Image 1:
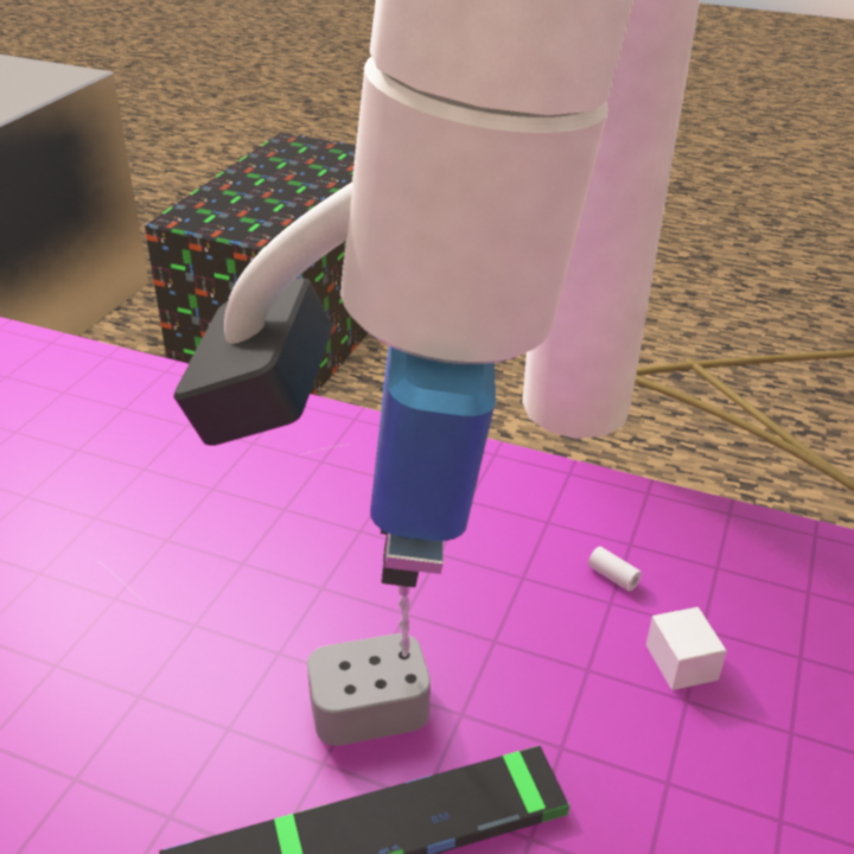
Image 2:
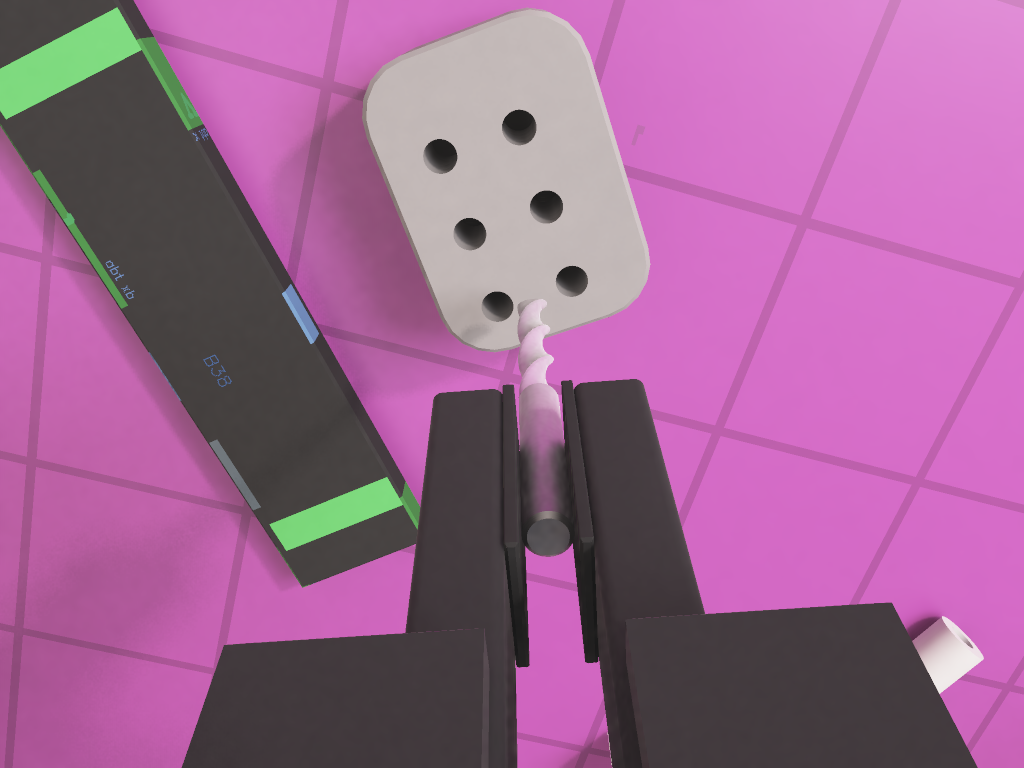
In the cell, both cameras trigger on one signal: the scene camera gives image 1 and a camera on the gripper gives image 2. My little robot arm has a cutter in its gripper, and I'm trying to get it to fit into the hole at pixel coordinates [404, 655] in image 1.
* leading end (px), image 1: [404, 652]
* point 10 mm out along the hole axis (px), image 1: [404, 640]
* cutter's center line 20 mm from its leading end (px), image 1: [404, 621]
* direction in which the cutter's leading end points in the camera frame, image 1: [-0.01, 0.80, 0.60]
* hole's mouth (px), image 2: [571, 281]
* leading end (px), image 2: [532, 305]
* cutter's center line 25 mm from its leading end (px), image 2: [536, 361]
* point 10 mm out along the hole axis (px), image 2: [575, 299]
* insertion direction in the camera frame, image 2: [0.00, -0.40, 0.92]
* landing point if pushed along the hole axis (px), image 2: [530, 287]
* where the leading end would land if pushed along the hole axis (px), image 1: [404, 667]
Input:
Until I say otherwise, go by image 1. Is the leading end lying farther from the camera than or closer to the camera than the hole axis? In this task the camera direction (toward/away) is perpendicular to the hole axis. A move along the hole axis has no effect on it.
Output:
closer
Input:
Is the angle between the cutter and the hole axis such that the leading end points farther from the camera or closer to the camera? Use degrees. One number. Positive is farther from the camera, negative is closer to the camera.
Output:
0
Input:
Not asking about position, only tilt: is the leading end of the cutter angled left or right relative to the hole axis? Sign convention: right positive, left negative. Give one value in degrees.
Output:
+1
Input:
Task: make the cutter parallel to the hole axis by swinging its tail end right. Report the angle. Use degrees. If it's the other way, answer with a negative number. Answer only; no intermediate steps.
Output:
+1
